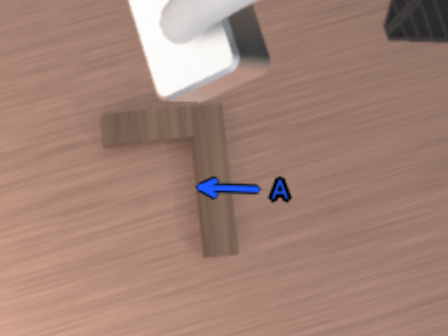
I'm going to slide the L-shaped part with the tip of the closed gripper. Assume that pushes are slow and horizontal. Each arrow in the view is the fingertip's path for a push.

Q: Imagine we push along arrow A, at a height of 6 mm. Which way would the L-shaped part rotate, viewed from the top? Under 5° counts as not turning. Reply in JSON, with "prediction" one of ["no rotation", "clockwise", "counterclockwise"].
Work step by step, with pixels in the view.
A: The push goes from (256, 189) to (200, 187).
In the view, it goes mostly left.
The center of mass is at (187, 161).
The push's line passes below the center of mass.
Pushing left, below the center of mass, turns it clockwise.
Answer: {"prediction": "clockwise"}
